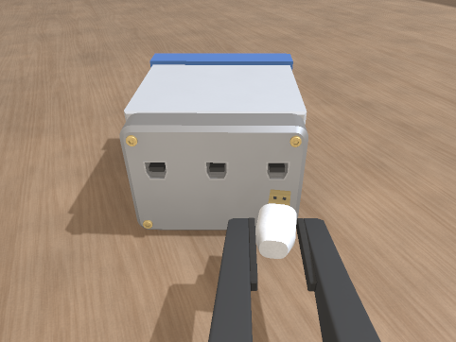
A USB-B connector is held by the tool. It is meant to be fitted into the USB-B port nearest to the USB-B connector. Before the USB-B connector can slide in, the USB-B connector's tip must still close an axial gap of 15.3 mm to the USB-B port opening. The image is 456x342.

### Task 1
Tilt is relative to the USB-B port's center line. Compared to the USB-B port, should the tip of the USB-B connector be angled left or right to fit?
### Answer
Left.

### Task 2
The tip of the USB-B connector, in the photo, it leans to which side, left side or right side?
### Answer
right

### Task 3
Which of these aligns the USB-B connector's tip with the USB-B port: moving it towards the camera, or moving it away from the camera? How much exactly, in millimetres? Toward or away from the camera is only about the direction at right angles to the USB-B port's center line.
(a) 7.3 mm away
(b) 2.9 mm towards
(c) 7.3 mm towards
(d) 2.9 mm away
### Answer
b

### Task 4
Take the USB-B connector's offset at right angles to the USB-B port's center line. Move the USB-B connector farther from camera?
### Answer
No

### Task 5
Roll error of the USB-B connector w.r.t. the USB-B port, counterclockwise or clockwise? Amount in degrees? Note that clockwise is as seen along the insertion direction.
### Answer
0°

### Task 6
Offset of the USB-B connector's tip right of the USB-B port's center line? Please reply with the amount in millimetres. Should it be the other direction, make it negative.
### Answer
-0.6

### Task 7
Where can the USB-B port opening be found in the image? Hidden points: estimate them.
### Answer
(277, 171)

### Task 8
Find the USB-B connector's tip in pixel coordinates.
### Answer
(280, 197)

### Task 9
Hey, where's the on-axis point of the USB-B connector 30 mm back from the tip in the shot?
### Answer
(273, 249)

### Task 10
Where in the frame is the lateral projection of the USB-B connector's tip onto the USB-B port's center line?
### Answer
(280, 191)

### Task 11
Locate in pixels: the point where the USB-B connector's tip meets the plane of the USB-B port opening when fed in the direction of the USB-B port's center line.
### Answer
(277, 176)
